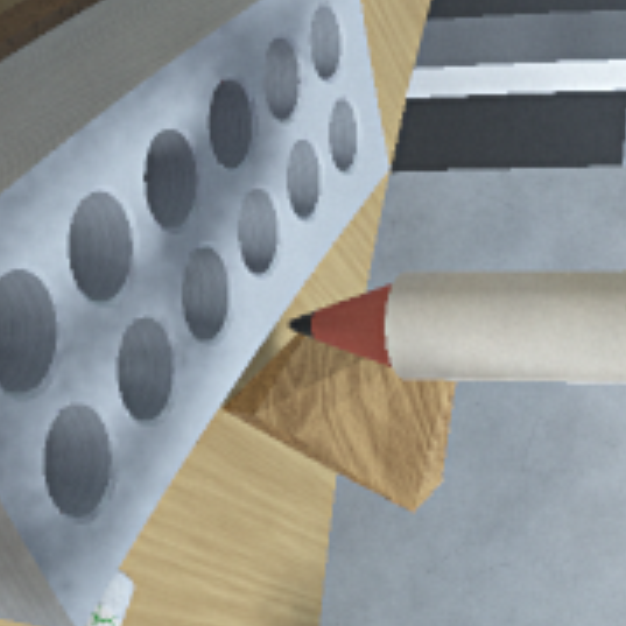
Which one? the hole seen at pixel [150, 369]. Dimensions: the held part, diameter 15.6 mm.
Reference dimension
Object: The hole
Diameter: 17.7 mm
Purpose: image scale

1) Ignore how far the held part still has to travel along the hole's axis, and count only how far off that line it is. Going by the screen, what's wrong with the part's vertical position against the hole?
It's high

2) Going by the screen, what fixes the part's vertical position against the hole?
Bring it lower

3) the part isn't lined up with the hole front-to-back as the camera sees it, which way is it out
forward, toward the camera

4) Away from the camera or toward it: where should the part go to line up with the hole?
Away from it

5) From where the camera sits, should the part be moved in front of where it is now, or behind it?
behind
